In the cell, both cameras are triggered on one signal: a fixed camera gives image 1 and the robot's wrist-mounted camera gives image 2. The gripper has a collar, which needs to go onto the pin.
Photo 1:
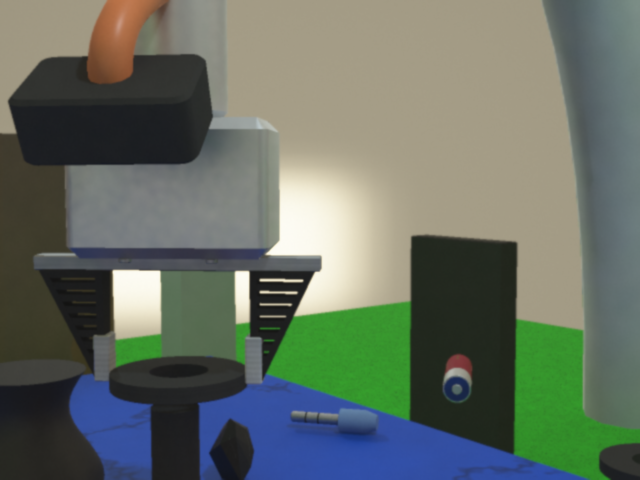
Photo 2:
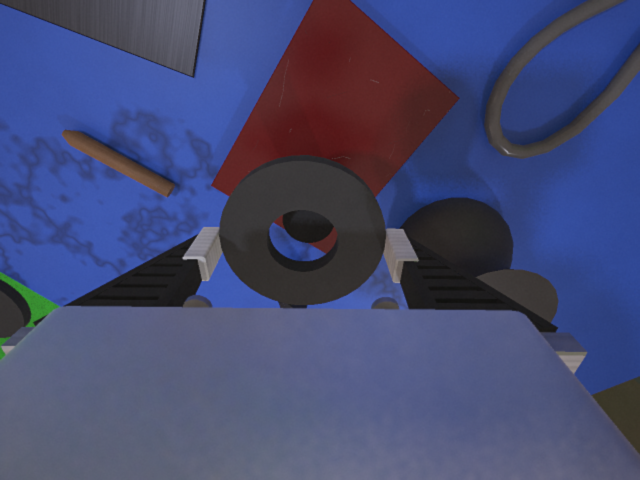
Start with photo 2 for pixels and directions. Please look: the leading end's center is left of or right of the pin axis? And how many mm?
1.6 mm left

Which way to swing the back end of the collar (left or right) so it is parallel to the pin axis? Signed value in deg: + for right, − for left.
0

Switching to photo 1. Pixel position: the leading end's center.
[179, 386]

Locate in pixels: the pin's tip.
[174, 406]

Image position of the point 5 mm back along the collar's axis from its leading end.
[179, 374]

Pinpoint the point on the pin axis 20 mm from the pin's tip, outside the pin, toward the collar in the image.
[174, 358]

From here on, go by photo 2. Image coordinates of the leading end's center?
[303, 233]

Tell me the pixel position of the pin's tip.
[308, 220]

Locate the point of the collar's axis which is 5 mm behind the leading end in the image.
[302, 240]

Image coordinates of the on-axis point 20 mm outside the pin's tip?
[307, 249]

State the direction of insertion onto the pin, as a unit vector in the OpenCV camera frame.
[0.01, -0.50, 0.87]

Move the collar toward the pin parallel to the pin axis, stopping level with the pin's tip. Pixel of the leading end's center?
[304, 222]

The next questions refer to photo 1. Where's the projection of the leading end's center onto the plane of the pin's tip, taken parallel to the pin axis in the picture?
[179, 406]
